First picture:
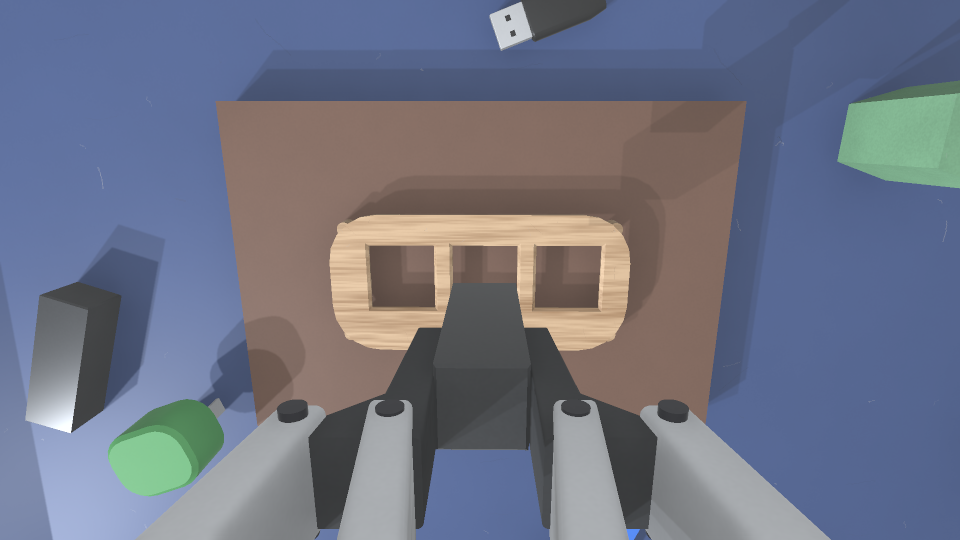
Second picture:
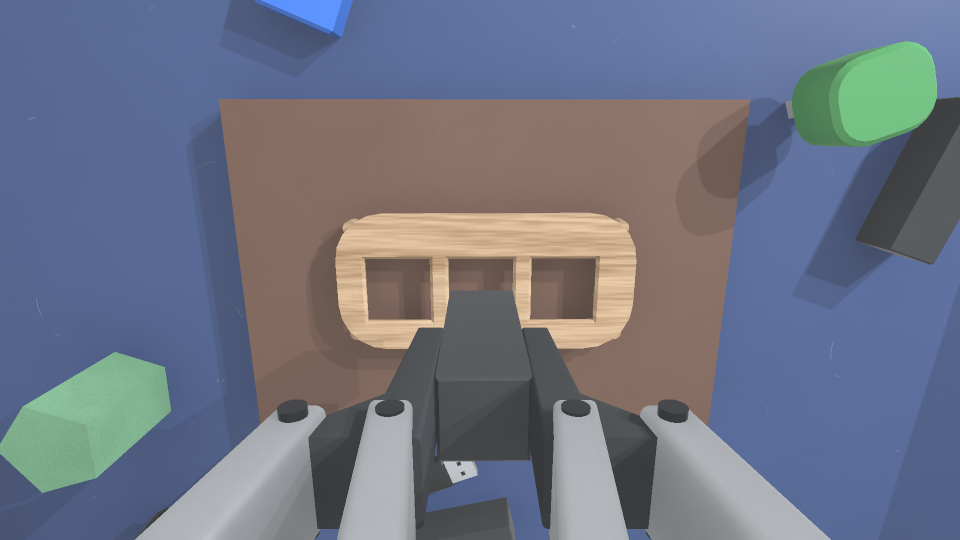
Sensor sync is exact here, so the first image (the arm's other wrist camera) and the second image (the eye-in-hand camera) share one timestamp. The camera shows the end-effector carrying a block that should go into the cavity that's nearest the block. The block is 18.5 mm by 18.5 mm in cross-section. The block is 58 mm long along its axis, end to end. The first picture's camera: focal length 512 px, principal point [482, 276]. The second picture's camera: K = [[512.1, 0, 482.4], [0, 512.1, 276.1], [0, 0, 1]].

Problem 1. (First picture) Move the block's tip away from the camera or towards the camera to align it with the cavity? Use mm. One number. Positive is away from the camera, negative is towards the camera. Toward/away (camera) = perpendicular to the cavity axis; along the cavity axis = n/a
-1.3

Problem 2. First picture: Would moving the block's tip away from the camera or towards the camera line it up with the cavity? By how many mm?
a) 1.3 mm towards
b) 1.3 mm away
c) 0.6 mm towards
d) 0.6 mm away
a

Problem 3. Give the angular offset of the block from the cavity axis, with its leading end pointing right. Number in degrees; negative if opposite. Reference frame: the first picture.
0
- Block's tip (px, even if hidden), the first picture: [484, 311]
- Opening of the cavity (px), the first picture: [485, 277]
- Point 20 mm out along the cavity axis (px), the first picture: [484, 294]
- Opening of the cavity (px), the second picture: [480, 290]
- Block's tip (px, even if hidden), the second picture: [481, 319]
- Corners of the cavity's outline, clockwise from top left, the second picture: [448, 259], [513, 259], [512, 320], [449, 321]
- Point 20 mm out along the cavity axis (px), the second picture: [481, 308]
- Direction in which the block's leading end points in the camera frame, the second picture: [-0.01, -0.26, 0.96]
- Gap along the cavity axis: 34.1 mm
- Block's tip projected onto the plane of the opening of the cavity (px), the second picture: [480, 287]
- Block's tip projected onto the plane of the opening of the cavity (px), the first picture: [485, 281]

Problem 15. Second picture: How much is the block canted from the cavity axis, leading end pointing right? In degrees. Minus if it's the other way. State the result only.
0
